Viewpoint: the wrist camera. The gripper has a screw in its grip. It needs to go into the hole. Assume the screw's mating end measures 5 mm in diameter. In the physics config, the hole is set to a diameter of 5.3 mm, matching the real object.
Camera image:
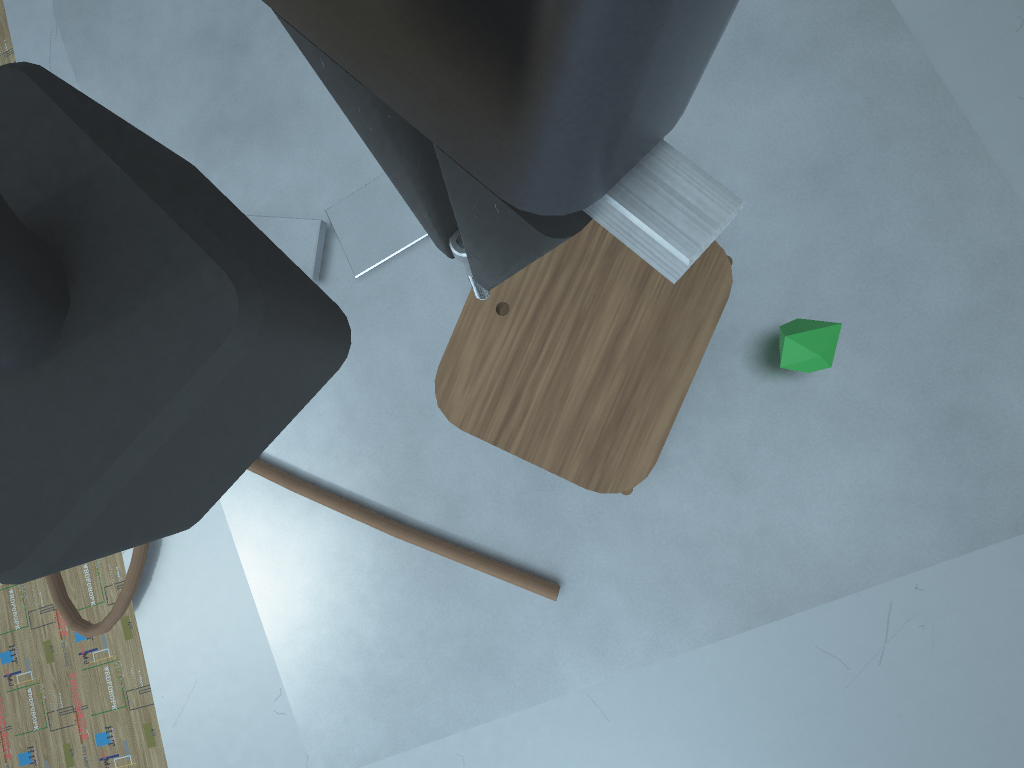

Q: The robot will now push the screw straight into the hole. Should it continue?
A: Not yet. Tilt the screw's tail end 10° to the left and 6° toward the bottom of the picture, pivoting on its tip. Then guide it straight in.

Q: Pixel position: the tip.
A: (482, 292)

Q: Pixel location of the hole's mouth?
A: (502, 308)

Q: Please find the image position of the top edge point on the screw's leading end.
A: (482, 285)

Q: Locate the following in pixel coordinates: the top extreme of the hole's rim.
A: (502, 301)

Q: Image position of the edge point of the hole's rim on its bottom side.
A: (502, 315)

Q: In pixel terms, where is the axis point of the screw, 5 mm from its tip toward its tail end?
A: (480, 287)

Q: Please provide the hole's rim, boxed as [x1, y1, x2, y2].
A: [495, 301, 509, 315]

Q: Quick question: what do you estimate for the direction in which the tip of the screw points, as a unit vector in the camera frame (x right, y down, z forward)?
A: [0.05, 0.16, 0.99]

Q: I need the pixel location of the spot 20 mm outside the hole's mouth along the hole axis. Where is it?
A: (488, 297)

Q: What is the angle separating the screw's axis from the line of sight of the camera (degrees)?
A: 19°

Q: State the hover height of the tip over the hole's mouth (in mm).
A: 27 mm

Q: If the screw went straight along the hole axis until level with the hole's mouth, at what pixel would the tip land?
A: (502, 308)

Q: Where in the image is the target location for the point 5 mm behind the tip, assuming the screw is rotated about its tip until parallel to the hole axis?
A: (477, 289)
